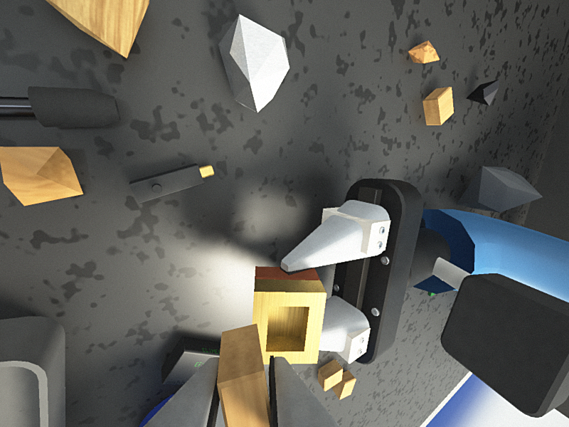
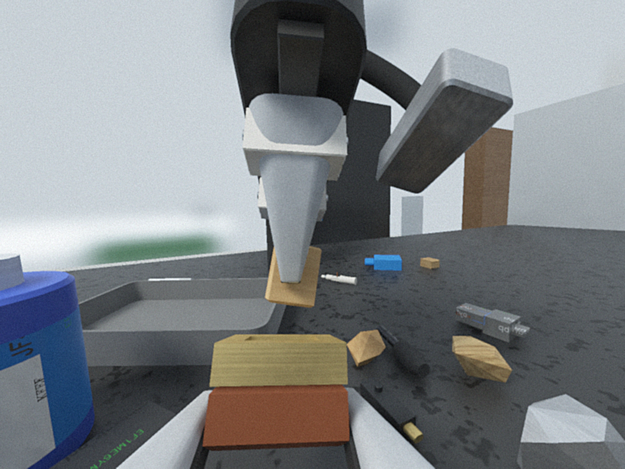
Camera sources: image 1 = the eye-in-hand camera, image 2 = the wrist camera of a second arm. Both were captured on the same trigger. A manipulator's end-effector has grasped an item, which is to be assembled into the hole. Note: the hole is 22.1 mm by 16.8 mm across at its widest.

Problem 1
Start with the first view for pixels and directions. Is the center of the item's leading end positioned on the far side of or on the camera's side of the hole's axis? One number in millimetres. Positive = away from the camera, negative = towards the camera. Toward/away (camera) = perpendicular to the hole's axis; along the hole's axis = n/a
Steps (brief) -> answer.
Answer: The first view: leading end at [243, 348], hole at [287, 329]
The second view: leading end at [288, 303], hole at [282, 337]
Let g be the gap along the axis, d the offset away from the first view's camera, and s the offset to the right in the first view
s ≈ -17.1 mm
In the first view it looks 3.4 mm out along the axis: 0.65 g + 0.75 d + 0.09 s = 3.4
In the second view it looks 12.6 mm out along the axis: 1.0 g - 0.01 d - 0.08 s = 12.6
Solving: g = 11.2 mm, d = -3.1 mm
Final answer: -3.1
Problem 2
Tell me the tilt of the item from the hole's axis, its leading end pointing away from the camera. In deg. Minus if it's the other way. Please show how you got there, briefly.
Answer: If it were straight, the item would be seen about 43° from end-on
It's seen about 36° from end-on
Its back end leans 43 - 36 = 7° towards the camera, so its leading end points away from the camera
Final answer: 7
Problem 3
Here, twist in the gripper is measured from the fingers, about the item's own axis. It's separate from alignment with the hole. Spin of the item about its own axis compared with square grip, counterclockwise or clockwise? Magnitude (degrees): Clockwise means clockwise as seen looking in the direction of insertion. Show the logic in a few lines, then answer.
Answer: Across its leading end, its midline runs from [228, 352] to [257, 344]
Square in the fingers, that would run from [228, 349] to [257, 347]
So it's rolled about 12° counterclockwise
Final answer: 12° counterclockwise
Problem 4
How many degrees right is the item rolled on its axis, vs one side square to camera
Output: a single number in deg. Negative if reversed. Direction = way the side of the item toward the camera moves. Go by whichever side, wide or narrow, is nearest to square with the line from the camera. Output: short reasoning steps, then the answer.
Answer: Across its leading end, its midline runs from [228, 352] to [257, 344]
Square to the camera, that would run from [228, 350] to [258, 345]
So it's rolled about 7° left
Final answer: -7
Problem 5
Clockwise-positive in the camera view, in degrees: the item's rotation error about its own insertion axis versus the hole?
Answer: -11°
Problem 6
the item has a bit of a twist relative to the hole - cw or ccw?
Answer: ccw
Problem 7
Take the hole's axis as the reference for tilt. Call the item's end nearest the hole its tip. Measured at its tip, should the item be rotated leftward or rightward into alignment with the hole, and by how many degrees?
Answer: Rightward, 6°
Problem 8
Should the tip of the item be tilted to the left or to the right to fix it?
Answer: The tip should be tilted to the right.
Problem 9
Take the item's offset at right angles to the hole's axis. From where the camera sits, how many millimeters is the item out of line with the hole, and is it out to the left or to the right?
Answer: 17.1 mm, to the left
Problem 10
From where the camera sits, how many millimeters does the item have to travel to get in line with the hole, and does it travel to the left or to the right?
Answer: 17.1 mm, to the right
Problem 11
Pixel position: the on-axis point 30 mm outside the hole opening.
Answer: [298, 403]
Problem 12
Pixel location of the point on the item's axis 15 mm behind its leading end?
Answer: [245, 382]
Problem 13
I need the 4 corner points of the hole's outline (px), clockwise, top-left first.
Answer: [268, 306], [309, 306], [304, 351], [265, 351]
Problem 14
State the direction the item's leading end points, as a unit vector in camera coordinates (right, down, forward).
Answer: [-0.20, -0.11, 0.97]
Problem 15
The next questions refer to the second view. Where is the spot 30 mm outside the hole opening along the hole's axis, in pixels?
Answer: [286, 247]
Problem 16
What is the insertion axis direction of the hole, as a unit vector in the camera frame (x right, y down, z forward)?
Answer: [-0.01, 0.95, -0.30]
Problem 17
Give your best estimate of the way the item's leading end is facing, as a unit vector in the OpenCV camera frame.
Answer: [-0.14, 0.97, -0.22]
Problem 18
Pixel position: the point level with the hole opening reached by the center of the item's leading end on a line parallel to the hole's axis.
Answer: [287, 333]
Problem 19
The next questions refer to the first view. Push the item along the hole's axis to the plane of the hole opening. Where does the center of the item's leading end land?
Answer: [245, 326]
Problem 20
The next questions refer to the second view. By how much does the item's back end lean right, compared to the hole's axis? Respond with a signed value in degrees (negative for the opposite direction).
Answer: 7
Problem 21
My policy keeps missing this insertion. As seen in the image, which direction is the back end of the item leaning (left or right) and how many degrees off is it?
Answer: Right, 7 degrees
